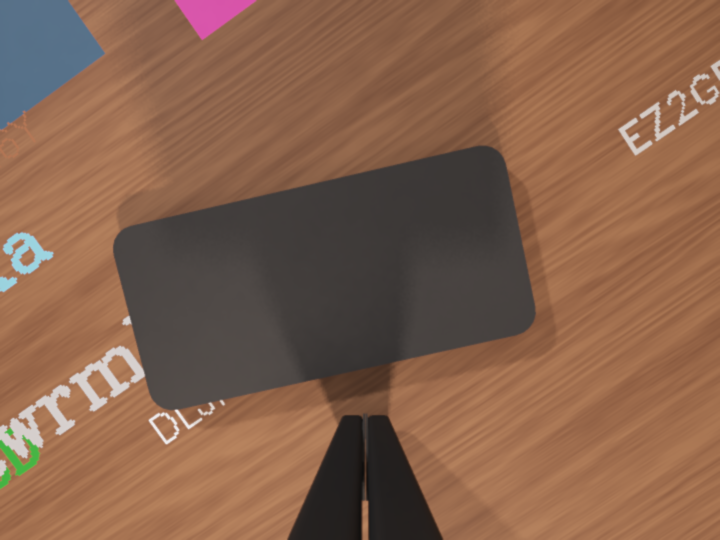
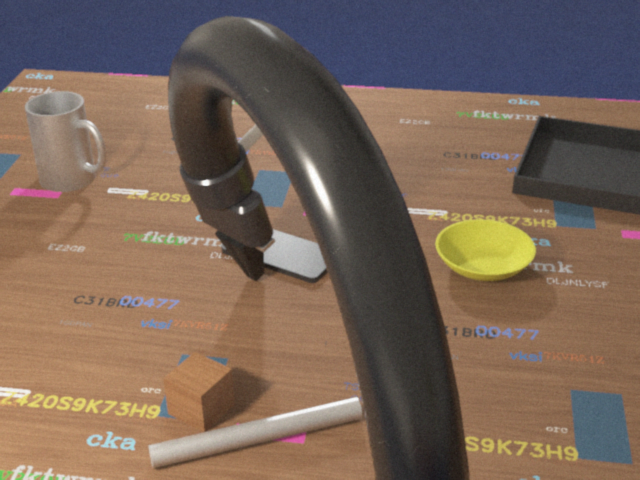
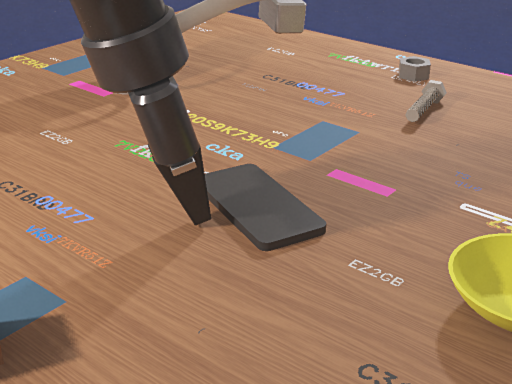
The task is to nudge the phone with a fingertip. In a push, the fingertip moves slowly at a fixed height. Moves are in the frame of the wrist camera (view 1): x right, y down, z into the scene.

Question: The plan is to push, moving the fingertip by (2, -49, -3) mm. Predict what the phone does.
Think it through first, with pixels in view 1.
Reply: The push goes from (365, 431) to (372, 294).
In view 1, it goes mostly up.
The center of mass is at (325, 279).
The push's line passes right of the center of mass.
Pushing up, right of the center of mass, turns it counterclockwise.
Answer: It slides, and turns counterclockwise by about 15° (seen from above).
